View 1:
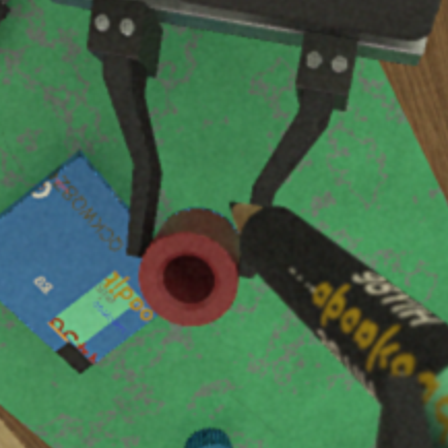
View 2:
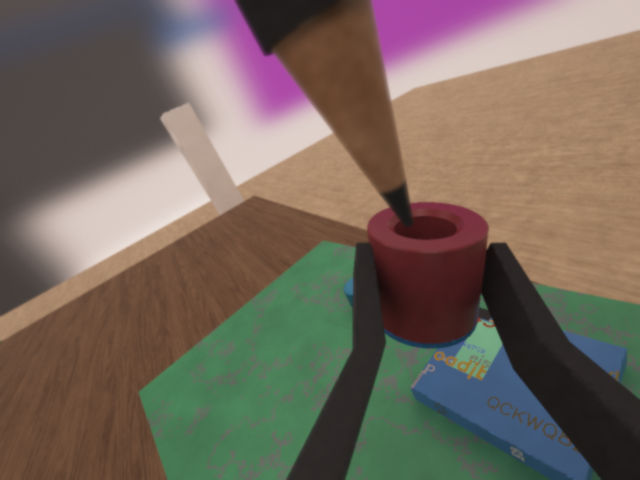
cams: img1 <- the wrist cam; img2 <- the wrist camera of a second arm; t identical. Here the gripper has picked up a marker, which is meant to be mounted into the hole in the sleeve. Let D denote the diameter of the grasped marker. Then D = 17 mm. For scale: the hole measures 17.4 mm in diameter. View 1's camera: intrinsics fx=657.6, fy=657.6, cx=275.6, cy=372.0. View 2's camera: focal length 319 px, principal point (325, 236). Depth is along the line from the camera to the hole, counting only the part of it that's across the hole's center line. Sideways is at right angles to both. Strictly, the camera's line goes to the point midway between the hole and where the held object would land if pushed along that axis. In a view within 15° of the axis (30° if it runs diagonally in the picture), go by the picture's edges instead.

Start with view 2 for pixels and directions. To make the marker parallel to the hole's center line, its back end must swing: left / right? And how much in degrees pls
Right, 20°

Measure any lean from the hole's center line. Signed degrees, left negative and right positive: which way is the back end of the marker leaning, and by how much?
-20°

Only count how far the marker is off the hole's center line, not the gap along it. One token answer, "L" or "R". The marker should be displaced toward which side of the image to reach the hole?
R

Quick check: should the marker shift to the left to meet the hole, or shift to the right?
It should shift to the right.

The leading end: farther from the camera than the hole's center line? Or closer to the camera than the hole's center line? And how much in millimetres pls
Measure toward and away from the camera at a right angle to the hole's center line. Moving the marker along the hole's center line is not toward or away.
Closer, 34 mm

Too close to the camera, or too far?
Too close.

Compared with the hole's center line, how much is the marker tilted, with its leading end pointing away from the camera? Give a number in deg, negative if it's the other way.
7

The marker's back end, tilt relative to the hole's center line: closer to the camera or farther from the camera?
Closer
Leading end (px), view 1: (231, 204)
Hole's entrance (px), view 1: (188, 281)
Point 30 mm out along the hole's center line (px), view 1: (175, 318)
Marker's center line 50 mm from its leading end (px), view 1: (296, 261)
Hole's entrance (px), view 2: (424, 222)
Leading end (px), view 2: (409, 224)
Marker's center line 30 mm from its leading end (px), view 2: (332, 51)
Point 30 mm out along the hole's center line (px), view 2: (427, 111)
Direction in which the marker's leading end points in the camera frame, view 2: [0.46, 0.78, 0.42]
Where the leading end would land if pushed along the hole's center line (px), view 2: (409, 293)
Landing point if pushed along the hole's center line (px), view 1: (235, 191)
